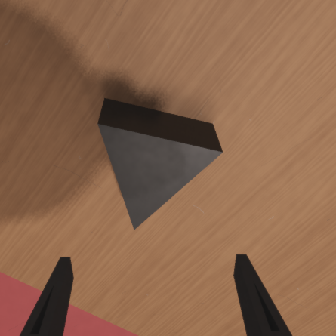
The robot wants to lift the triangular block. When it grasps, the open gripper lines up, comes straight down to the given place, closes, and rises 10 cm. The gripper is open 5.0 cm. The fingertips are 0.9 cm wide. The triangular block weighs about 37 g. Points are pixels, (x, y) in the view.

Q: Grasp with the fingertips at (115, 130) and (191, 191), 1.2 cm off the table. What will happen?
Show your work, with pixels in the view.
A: Way in: a finger hits the triangular block at (115, 137).
Answer: A finger hits the triangular block on the way in.
